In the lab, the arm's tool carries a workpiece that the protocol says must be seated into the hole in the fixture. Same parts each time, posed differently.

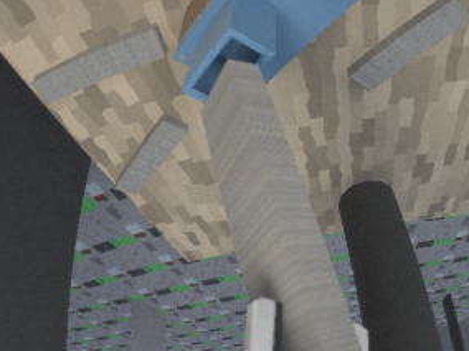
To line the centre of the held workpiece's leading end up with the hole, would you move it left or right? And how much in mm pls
Left, 2.0 mm

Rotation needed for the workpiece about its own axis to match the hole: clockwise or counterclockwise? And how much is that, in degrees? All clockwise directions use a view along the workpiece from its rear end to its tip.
Clockwise, 10.8°

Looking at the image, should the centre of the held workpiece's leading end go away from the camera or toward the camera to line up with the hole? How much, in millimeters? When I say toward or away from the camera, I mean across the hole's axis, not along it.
Away, 3.6 mm

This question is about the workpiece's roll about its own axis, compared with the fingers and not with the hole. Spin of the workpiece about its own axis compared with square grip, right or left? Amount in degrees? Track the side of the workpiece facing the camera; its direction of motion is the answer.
Right, 0.6°

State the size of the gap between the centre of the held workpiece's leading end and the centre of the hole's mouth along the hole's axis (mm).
18.4 mm

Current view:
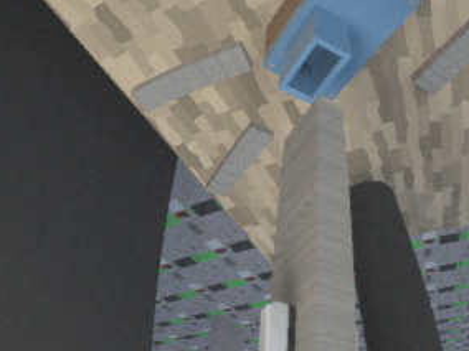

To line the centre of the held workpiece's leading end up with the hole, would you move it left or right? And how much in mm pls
0.0 mm

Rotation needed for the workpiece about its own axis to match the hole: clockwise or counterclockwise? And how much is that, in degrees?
0.0°

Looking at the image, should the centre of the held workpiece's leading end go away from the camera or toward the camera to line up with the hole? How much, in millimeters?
0.0 mm

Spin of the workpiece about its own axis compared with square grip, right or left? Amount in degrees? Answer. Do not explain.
0.0°

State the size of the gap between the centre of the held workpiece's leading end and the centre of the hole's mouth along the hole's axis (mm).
55.9 mm

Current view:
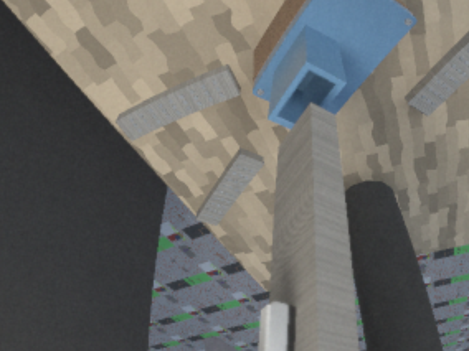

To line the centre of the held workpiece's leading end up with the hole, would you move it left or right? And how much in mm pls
Right, 0.1 mm

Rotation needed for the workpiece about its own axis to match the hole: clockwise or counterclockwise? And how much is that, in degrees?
0.0°

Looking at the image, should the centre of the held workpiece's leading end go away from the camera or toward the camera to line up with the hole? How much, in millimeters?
Toward, 0.2 mm

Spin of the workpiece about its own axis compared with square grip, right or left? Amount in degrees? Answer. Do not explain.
0.0°

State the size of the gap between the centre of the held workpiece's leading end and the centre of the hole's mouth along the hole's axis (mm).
29.7 mm

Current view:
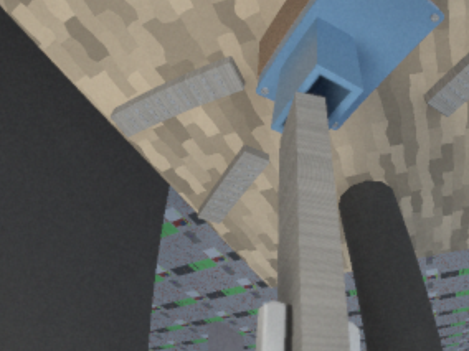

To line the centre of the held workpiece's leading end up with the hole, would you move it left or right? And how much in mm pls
Right, 6.5 mm

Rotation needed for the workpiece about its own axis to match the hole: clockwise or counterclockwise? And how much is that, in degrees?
Clockwise, 15.1°

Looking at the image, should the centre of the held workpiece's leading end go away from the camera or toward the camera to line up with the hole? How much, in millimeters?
Toward, 5.2 mm

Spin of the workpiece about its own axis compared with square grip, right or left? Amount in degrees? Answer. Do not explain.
Left, 15.1°

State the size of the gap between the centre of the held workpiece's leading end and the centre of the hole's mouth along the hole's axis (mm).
0.7 mm

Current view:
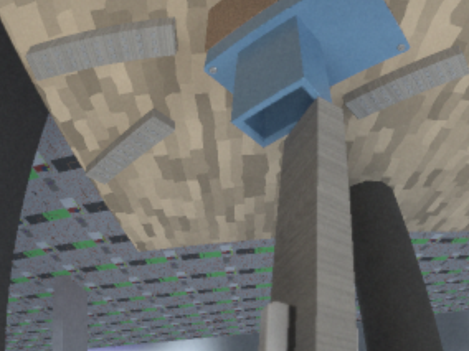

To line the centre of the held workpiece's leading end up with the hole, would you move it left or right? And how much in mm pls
Left, 14.4 mm

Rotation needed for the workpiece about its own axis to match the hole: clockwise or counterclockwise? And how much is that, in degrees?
Clockwise, 24.6°

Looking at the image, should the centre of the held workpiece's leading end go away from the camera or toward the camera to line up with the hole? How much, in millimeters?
Toward, 5.2 mm

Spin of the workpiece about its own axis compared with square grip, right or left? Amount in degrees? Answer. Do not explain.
0.0°

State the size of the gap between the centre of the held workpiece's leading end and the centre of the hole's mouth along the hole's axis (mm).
2.0 mm

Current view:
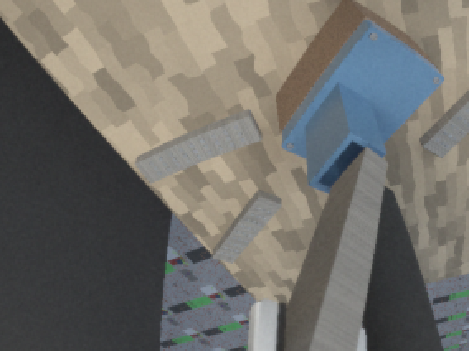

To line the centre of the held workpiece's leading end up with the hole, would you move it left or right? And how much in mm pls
Left, 6.5 mm

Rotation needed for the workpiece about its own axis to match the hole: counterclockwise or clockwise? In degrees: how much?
0.0°

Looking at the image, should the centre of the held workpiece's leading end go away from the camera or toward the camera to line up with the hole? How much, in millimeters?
Away, 6.5 mm

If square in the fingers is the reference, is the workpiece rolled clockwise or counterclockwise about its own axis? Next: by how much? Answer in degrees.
Clockwise, 0.1°

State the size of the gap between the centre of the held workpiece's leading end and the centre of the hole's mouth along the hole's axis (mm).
13.5 mm

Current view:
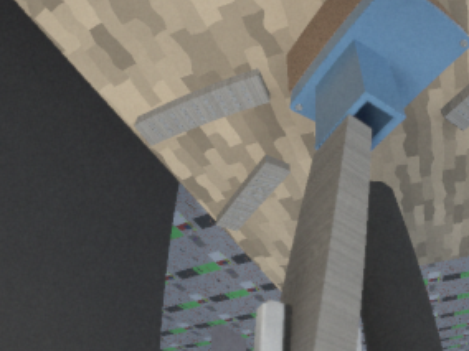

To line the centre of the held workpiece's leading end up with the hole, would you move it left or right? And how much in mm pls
Right, 9.1 mm

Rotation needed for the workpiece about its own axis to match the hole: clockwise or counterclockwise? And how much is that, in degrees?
0.0°

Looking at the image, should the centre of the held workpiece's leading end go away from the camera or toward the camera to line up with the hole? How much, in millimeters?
Toward, 2.4 mm

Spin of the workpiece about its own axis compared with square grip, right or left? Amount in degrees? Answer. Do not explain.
0.0°

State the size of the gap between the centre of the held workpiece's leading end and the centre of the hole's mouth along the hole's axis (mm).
2.0 mm

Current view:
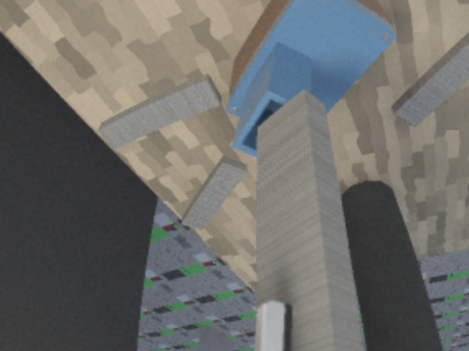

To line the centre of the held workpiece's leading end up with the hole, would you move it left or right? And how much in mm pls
Left, 9.5 mm

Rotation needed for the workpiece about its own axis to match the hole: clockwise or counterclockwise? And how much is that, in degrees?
Counterclockwise, 14.2°

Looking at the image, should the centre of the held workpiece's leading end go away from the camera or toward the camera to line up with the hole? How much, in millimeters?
Away, 19.7 mm

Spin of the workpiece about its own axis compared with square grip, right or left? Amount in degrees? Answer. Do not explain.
Right, 15.3°

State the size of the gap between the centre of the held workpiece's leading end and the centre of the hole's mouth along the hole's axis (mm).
12.4 mm
